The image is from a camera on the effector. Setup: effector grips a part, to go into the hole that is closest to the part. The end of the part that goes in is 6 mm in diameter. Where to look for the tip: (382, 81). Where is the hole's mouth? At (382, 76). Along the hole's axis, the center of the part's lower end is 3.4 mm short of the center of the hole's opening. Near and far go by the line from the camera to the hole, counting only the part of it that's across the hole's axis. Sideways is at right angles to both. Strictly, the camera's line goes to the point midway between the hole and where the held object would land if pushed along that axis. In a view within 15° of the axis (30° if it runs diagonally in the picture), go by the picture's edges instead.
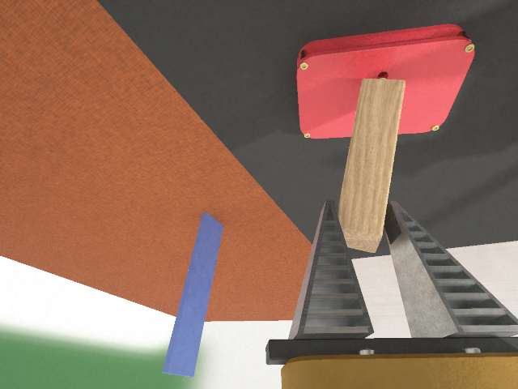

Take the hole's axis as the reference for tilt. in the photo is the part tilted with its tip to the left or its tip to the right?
right

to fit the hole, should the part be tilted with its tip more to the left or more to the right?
left

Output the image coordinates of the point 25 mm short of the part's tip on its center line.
(378, 106)

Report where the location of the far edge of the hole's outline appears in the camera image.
(383, 80)

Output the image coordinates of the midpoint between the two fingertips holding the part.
(357, 206)

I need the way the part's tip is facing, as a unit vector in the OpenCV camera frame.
[0.32, -0.82, 0.48]

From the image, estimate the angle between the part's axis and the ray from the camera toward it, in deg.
35

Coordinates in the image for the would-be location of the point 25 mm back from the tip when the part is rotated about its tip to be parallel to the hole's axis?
(388, 104)

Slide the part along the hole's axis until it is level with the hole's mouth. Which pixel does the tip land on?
(381, 78)

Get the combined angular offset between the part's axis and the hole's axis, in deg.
14
